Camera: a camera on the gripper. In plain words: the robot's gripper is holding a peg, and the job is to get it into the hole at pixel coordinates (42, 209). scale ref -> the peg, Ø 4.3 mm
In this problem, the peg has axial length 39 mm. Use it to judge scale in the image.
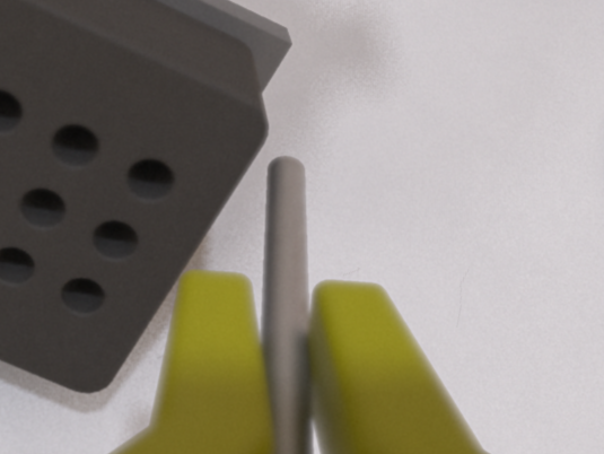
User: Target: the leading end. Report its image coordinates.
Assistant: (286, 171)

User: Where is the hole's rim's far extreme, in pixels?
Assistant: (42, 228)

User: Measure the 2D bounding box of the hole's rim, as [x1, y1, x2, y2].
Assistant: [19, 189, 65, 228]

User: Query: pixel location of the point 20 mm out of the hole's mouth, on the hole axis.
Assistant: (8, 324)

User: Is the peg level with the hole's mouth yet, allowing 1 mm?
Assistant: yes

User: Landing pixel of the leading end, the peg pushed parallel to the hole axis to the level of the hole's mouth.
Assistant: (285, 168)

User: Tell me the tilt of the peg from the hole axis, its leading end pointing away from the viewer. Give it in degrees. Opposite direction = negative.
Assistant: -6.2

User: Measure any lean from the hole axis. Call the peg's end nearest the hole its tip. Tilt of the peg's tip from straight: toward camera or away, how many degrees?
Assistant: Toward, 6.2°

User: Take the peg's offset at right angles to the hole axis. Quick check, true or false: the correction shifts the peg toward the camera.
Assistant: False

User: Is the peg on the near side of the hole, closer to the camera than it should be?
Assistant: Yes

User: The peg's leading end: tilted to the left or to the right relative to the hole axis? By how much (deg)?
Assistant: right, 6.7°

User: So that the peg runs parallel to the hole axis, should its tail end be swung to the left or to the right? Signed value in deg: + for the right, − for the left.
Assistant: 6.7

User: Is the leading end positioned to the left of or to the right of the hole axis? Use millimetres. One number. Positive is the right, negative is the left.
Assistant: 29

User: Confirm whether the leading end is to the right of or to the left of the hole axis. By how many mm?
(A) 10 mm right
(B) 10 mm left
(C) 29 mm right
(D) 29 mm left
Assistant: C

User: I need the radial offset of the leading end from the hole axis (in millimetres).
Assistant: 30 mm
